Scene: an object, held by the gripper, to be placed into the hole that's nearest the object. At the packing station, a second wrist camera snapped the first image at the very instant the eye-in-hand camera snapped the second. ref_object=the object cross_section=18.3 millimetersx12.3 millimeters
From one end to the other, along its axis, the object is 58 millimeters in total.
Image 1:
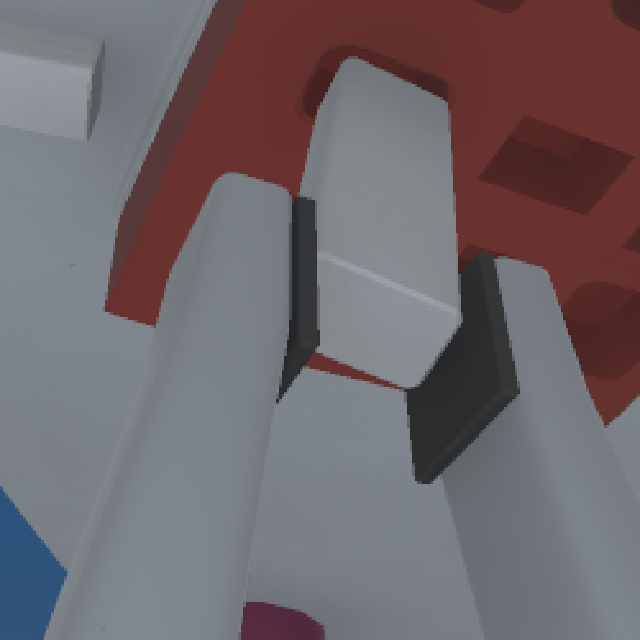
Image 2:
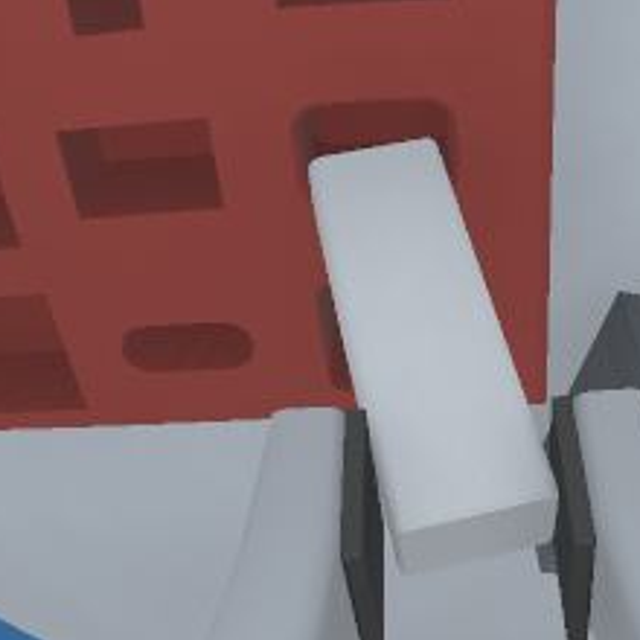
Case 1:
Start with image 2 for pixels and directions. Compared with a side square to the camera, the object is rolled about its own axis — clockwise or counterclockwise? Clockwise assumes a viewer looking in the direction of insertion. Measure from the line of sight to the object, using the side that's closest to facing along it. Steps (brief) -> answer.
Across its tip, its midline runs from (314, 188) to (433, 166)
Square to the camera, that would run from (315, 194) to (432, 161)
So it's rolled about 7° clockwise
Answer: Clockwise
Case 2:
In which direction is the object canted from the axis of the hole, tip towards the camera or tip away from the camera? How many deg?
9° towards
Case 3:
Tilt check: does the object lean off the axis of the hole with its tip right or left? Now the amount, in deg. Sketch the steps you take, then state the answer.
Tip at (374, 177)
50 mm back along its center line: (461, 478)
If it were straight, that would be at (363, 440)
The difference has a component of 101.5 px right
At about 9.18 px/mm, that's 101.5 / 9.18 = 11.1 mm
Its tail end leans asin(11.1 / 50) = 13° that way, so its tip points left
Answer: 13° left
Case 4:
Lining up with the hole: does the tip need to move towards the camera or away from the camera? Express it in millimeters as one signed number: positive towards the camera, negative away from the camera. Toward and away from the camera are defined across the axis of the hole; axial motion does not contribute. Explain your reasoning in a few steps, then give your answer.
Image 2: tip at (374, 177), hole at (375, 153)
Image 1: tip at (382, 109), hole at (375, 102)
Let g be the gap along the axis, d the offset away from image 2's camera, and s the offset to the right in image 2
s ≈ 0.0 mm
In image 2 it looks 3.3 mm out along the axis: 0.53 g + 0.85 d = 3.3
In image 1 it looks 1.2 mm out along the axis: 0.62 g - 0.62 d - 0.48 s = 1.2
Solving: g = 3.6 mm, d = 1.6 mm
Answer: 1.6
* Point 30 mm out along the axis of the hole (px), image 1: (388, 235)
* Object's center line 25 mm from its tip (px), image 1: (376, 183)
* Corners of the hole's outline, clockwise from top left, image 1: (335, 43), (457, 89), (412, 156), (294, 116)
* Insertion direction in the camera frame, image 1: [-0.12, -0.64, 0.76]
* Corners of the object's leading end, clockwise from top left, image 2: (310, 159), (432, 137), (434, 194), (318, 216)
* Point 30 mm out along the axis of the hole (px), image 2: (368, 285)
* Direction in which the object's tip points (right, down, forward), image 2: [-0.30, -0.76, 0.58]
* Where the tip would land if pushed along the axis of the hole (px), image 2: (375, 163)
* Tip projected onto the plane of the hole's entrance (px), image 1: (381, 95)
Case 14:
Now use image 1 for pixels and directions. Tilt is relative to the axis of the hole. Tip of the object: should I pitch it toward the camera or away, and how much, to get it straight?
Toward, 15°
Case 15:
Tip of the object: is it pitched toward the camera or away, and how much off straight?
Away, 15°
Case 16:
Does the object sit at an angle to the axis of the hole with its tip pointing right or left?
Right
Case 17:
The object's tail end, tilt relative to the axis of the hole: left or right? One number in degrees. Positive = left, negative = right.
4
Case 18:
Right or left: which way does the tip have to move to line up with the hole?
Left
